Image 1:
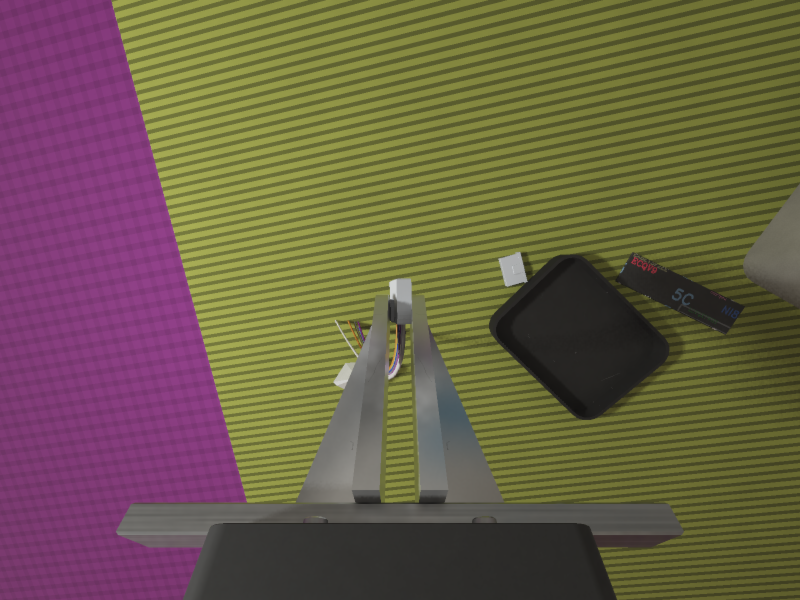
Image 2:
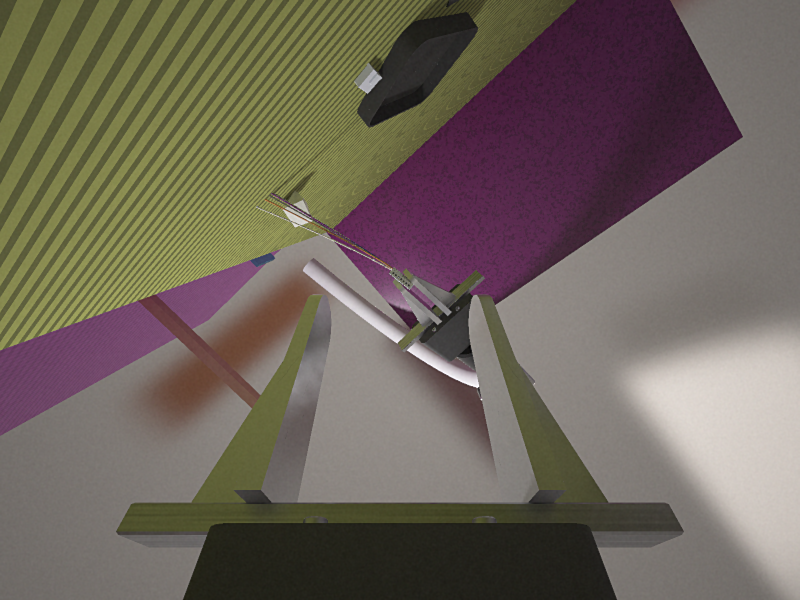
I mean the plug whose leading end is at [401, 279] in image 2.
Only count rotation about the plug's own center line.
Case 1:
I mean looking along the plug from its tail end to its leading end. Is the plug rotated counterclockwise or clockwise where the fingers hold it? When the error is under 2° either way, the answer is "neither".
Clockwise
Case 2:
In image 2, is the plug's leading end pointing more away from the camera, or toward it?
Toward
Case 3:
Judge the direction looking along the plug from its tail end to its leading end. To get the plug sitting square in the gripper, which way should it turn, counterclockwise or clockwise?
Counterclockwise
